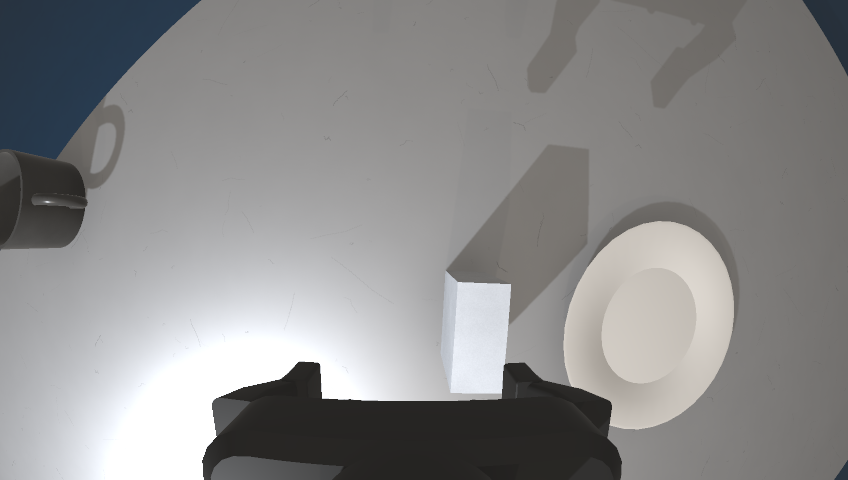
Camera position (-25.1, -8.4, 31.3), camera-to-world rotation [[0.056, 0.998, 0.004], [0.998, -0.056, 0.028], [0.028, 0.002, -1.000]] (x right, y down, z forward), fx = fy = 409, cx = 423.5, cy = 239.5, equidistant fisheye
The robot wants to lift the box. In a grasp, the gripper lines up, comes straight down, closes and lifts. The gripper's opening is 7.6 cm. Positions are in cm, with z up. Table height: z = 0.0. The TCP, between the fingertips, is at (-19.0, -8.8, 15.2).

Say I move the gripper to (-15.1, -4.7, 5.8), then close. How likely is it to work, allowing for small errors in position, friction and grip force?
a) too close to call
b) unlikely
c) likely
a

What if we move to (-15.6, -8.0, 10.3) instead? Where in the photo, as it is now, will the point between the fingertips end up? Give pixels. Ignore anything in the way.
(430, 411)

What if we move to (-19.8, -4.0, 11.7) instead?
(507, 339)

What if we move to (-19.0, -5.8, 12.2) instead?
(473, 360)

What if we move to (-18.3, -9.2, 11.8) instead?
(405, 375)

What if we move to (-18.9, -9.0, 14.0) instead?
(407, 379)

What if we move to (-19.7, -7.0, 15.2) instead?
(453, 367)
